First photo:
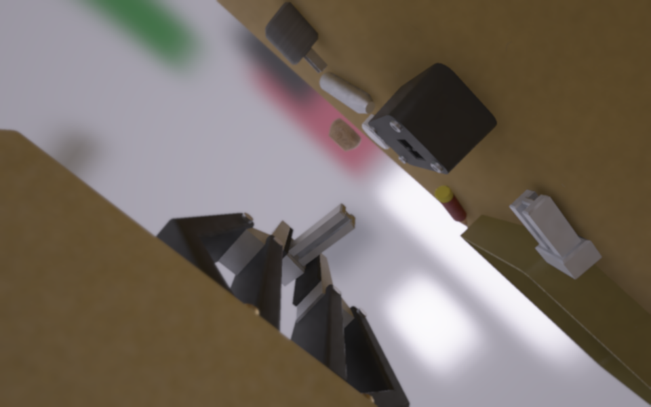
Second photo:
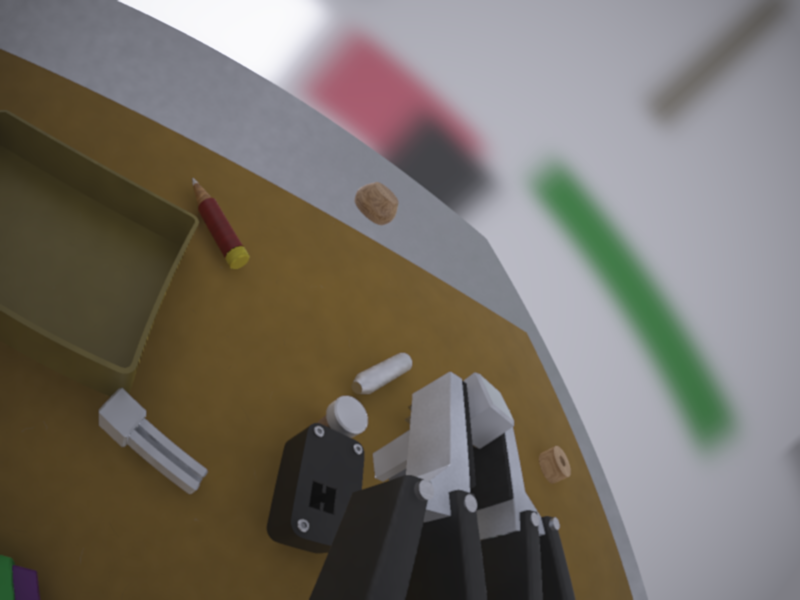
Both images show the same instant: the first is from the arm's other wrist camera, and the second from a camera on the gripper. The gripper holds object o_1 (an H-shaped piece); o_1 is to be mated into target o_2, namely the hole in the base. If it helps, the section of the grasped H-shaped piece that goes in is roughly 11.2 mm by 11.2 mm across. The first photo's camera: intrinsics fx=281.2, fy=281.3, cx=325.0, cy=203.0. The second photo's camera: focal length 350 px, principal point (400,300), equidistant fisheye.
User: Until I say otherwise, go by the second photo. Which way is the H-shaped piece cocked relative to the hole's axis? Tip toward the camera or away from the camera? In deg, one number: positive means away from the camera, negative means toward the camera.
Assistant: -12
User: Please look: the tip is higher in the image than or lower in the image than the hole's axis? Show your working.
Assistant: Tip at (383,471), hole at (323,497)
Gap along the axis ≈ 41.8 mm
Pushed straight in, it lands at (323,495)
Its miss has a component of 1.8 px up in the image
Scale that way ≈ 2.14 px/mm
Offset = 1.8 / 2.14 = 0.8 mm
Answer: higher
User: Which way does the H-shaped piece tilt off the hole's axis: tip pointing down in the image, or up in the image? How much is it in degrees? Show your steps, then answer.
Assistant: Tip at (383,471)
50 mm back along its center line: (494,399)
If it were straight, that would be at (492,417)
The difference has a component of 15.9 px up in the image
At about 3.13 px/mm, that's 15.9 / 3.13 = 5.1 mm
Its back end leans asin(5.1 / 50) = 6° that way, so its tip points down in the image
Answer: 6 degrees down
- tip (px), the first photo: (348,214)
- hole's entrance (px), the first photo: (410,149)
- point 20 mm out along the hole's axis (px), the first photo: (380,181)
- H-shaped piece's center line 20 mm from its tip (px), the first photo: (319,237)
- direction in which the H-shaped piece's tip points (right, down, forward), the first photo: [0.74, -0.59, -0.32]
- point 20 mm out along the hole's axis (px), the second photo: (349,487)
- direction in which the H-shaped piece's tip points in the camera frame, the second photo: [-0.74, 0.63, 0.24]
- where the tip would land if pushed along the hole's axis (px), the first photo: (410,150)
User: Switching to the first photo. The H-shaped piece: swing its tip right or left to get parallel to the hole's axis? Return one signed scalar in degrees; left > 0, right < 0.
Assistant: 9
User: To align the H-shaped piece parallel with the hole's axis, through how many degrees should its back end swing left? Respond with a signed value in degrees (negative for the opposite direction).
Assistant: -9
